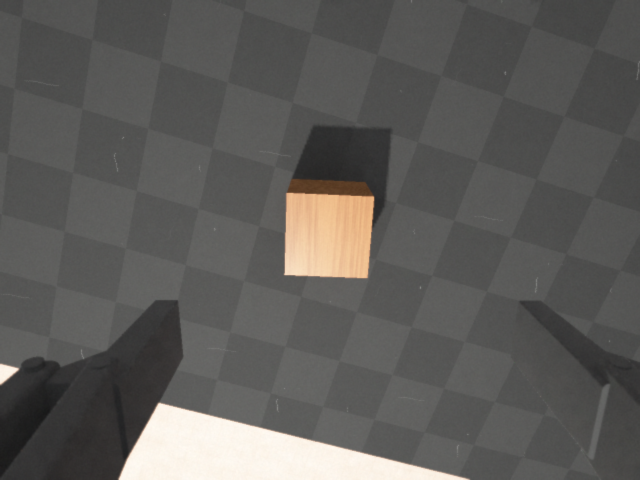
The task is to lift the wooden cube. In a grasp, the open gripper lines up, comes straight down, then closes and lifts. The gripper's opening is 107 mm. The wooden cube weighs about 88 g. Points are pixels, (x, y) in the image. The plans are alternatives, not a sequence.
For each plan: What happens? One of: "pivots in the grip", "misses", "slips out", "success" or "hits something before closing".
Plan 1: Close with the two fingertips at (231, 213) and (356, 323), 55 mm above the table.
misses
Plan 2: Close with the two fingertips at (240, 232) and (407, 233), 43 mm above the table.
success
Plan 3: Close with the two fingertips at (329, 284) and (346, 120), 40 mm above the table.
success
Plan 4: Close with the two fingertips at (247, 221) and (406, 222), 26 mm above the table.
success
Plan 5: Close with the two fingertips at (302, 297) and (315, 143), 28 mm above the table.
success
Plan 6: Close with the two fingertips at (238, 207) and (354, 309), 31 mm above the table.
slips out
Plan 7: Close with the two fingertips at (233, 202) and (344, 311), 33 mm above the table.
slips out
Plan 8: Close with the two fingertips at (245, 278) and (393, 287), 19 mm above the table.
misses
